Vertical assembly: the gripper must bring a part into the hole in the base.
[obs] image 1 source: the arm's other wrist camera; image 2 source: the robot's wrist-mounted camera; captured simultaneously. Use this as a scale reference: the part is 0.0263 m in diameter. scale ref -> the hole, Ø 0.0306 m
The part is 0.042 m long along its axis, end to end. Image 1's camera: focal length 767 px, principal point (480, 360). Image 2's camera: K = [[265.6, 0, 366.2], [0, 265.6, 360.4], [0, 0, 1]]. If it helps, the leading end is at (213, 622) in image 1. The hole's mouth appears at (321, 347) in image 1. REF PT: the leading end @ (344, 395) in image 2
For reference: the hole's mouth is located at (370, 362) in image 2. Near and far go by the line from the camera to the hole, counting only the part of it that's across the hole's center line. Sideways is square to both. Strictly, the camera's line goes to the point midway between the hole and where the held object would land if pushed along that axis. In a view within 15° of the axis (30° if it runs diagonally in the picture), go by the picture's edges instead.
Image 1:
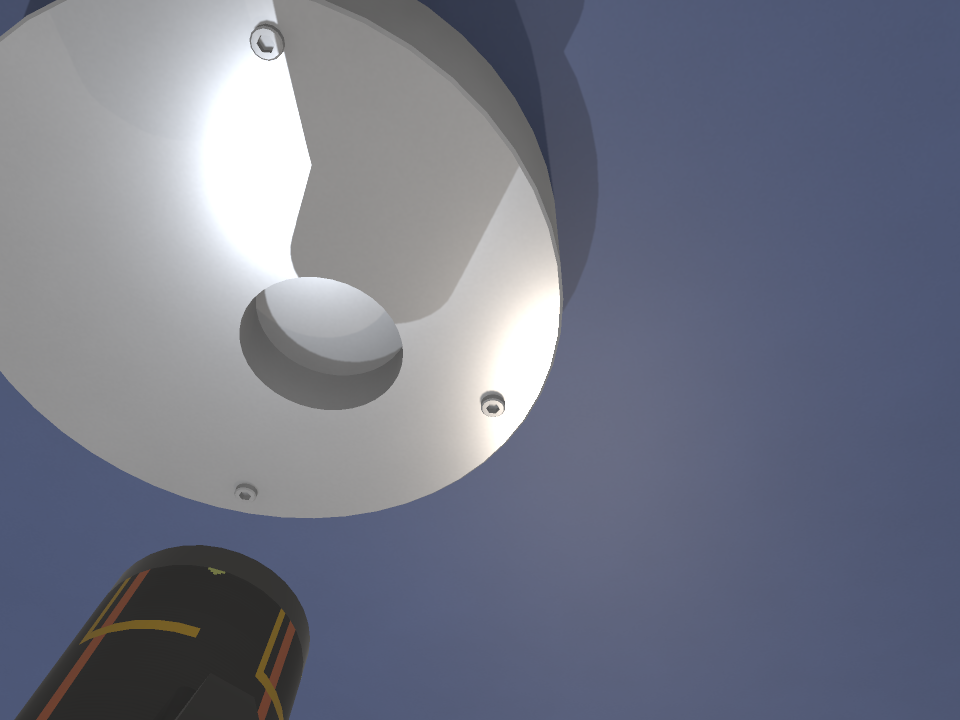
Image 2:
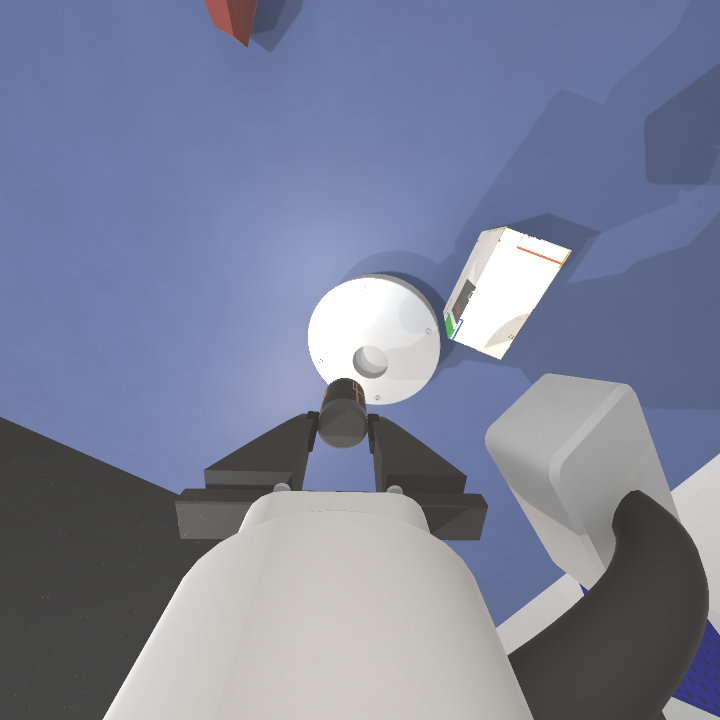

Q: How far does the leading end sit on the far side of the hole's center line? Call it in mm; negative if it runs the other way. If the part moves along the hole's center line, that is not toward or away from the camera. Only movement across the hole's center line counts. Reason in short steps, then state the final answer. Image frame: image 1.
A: Image 1: leading end at (213, 622), hole at (321, 347)
Image 2: leading end at (344, 395), hole at (370, 362)
Let g be the gap along the axis, d the offset away from image 1's camera, and s the offset to the right in image 1
s ≈ -1.6 mm
In image 1 it looks 38.8 mm out along the axis: 0.62 g + 0.79 d + 0.01 s = 38.8
In image 2 it looks -5.3 mm across the axis (right is positive): -0.83 d + 0.56 s = -5.3
Solving: g = 55.8 mm, d = 5.3 mm
Answer: 5.3

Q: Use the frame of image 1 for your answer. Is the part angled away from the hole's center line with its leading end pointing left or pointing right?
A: right

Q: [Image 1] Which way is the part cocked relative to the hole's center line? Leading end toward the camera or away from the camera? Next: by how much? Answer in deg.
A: away, 17°
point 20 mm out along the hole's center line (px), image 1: (297, 418)
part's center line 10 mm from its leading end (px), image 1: (185, 677)
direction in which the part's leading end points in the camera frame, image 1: [0.00, -0.33, 0.94]
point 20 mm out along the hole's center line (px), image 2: (364, 373)
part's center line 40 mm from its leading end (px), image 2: (342, 427)
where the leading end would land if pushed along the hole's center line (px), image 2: (363, 361)
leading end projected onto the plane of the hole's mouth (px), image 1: (306, 365)
